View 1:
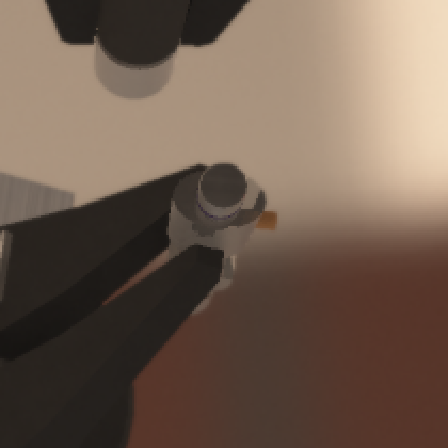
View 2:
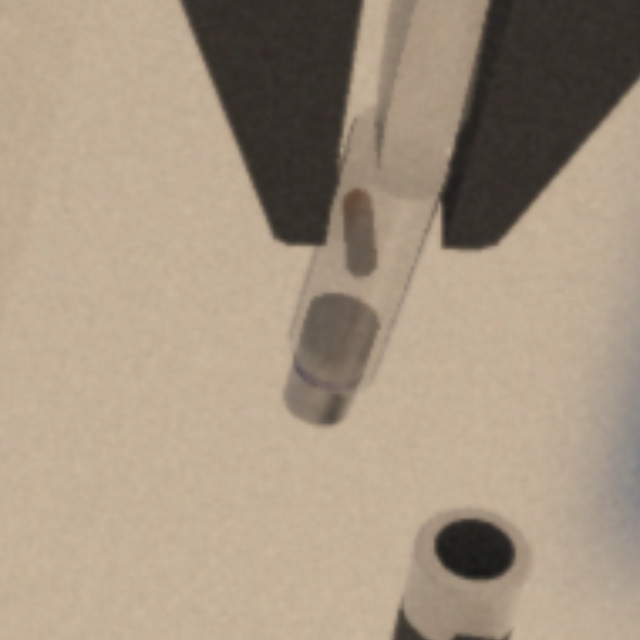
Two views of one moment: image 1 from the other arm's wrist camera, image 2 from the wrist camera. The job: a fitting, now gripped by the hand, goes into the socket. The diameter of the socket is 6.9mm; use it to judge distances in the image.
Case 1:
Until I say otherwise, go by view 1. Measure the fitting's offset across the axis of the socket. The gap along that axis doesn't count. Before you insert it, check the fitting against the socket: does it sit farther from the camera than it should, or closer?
Closer
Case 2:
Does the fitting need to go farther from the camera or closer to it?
Farther from the camera, by 11.5 mm.
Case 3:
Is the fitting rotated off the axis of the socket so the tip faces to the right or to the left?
left
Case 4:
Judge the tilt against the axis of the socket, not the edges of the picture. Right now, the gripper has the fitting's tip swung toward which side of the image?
Left
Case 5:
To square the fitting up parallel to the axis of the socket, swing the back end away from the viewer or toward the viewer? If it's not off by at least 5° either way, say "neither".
toward
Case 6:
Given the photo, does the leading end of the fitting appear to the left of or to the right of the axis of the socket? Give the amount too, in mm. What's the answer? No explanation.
14.8 mm right
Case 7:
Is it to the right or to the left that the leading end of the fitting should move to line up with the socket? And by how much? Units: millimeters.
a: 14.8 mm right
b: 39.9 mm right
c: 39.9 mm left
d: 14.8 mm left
d
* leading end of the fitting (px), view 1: [223, 185]
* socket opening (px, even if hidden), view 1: [133, 64]
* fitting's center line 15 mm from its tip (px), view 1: [213, 216]
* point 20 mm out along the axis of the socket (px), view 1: [120, 140]
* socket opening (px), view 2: [474, 549]
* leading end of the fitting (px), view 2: [315, 403]
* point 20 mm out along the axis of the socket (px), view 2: [526, 366]
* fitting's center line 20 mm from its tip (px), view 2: [383, 199]
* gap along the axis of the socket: 2.8 mm
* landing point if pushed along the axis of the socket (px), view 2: [312, 427]
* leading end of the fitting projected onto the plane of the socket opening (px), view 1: [227, 175]
